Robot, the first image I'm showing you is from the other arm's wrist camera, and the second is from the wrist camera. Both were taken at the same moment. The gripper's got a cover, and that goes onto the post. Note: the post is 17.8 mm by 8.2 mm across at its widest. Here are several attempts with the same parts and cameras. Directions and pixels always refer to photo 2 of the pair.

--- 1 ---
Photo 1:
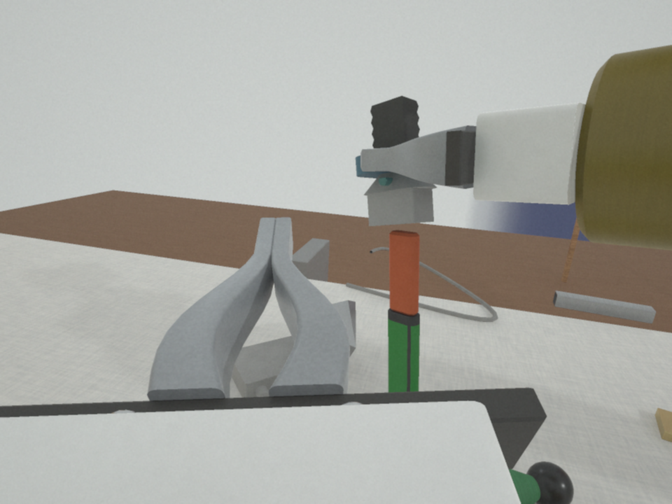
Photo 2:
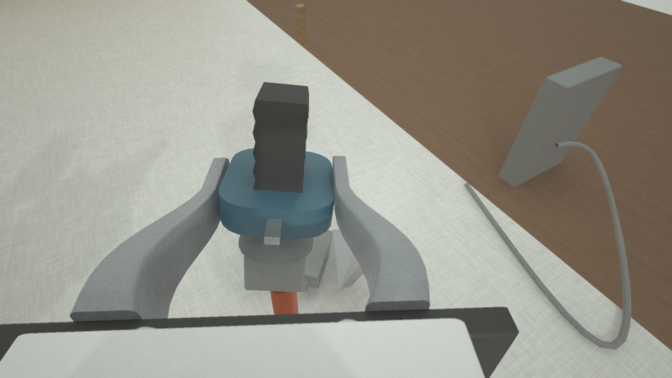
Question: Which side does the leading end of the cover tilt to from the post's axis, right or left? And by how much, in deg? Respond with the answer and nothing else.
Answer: 7 degrees left
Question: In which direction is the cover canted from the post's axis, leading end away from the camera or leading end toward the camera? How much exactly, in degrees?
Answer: 7 degrees toward
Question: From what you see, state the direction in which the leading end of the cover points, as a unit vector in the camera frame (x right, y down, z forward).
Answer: [-0.11, 0.86, 0.50]

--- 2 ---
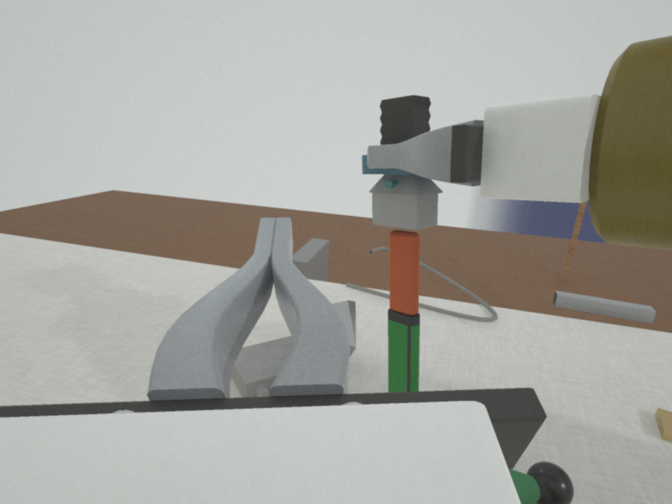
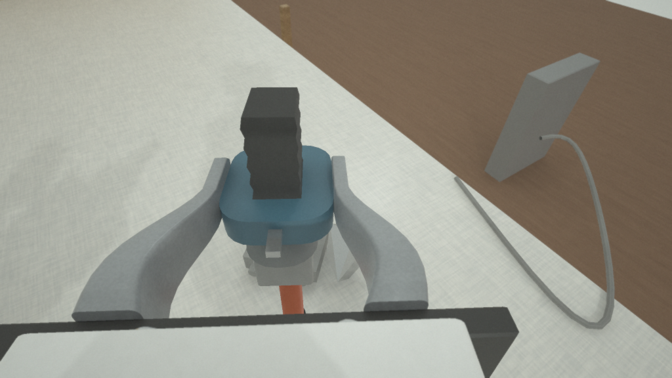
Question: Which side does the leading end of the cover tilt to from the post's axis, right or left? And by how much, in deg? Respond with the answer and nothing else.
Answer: 0 degrees
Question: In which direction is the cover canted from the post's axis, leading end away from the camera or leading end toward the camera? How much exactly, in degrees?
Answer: 0 degrees
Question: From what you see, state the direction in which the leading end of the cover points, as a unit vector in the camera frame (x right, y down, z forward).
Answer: [-0.01, 0.78, 0.62]

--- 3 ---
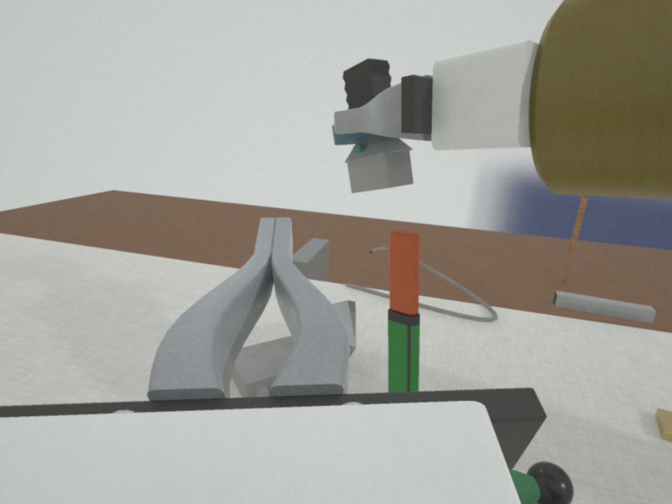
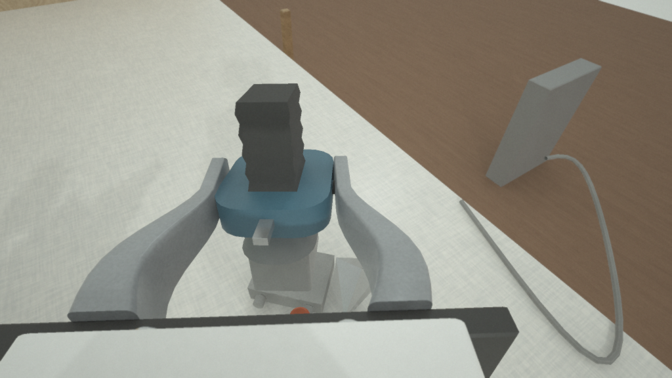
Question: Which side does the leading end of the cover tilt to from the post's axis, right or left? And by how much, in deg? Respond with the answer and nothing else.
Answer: 1 degree right
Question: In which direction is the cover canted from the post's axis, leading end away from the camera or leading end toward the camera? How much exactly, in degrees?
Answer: 8 degrees toward
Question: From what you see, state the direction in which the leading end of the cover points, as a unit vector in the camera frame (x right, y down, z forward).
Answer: [0.03, 0.86, 0.51]
